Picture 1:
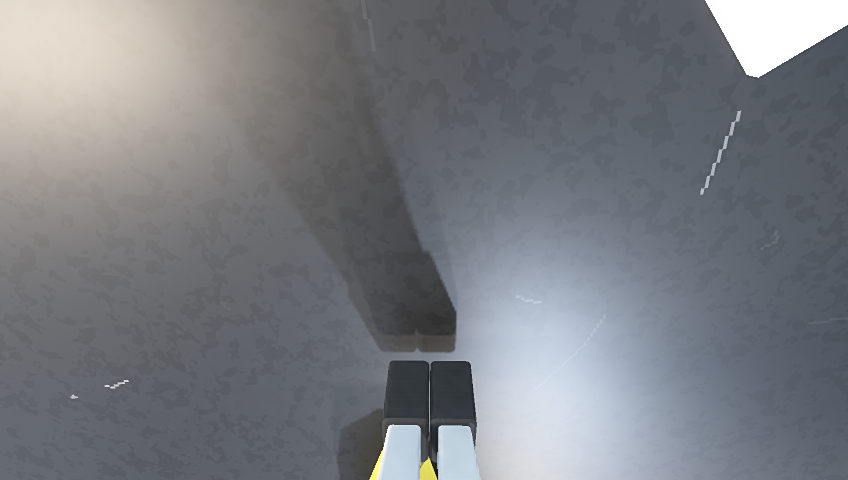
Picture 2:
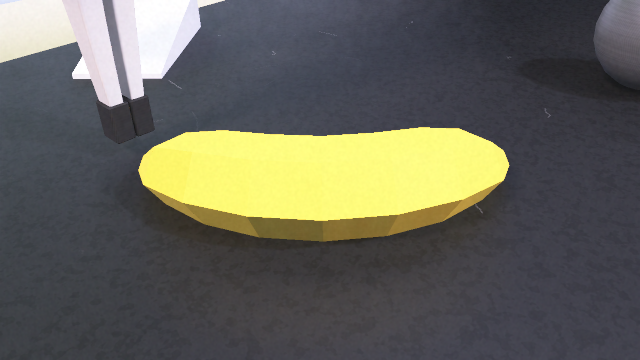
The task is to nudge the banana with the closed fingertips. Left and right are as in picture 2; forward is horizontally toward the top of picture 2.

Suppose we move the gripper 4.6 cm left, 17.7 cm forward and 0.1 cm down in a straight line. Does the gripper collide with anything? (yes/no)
yes
